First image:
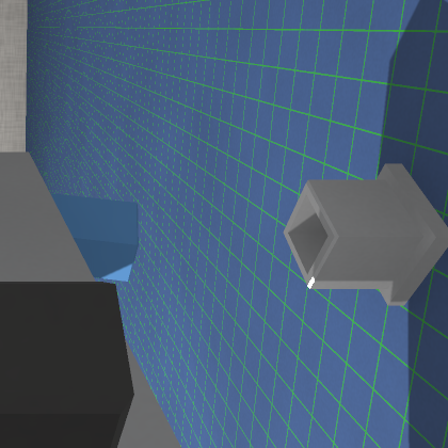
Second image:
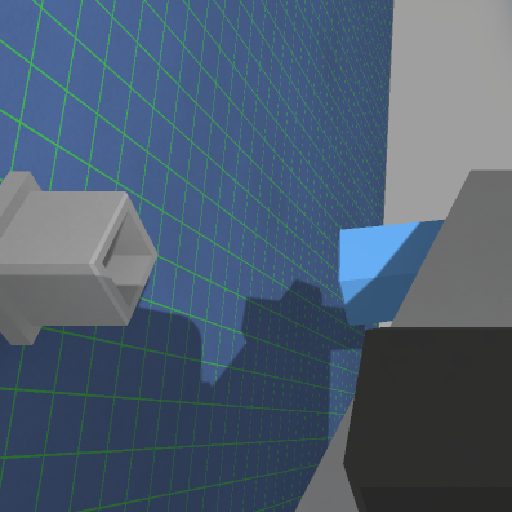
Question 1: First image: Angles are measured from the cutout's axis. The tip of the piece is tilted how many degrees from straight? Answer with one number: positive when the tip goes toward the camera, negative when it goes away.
+5°
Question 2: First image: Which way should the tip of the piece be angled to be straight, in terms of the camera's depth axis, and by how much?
Away from the camera, 5°
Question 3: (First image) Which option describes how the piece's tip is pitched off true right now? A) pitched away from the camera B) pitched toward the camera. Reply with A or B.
B
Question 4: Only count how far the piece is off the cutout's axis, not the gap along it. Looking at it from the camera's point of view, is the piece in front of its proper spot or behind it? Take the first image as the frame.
front
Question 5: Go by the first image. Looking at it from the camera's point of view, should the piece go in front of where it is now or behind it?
behind
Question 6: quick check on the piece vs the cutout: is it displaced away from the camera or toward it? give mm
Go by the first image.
toward the camera, 2.6 mm
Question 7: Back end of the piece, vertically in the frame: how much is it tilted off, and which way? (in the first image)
7°, up
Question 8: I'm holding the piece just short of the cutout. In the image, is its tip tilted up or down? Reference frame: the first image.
Down
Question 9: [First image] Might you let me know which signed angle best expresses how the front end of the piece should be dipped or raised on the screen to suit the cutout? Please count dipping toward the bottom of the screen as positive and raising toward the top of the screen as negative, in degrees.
-7°
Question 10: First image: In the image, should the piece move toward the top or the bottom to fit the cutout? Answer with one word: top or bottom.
top
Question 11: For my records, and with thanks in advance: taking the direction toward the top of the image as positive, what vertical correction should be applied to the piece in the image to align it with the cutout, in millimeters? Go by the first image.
+1.4 mm
